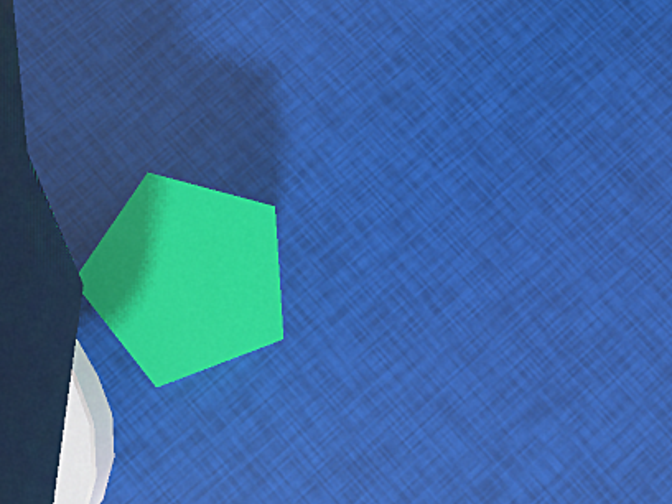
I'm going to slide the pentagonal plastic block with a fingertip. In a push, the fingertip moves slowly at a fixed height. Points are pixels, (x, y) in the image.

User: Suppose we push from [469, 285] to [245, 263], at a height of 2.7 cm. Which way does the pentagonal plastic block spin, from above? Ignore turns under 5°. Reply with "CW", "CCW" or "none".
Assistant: CCW

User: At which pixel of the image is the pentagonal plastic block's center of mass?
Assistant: [186, 288]
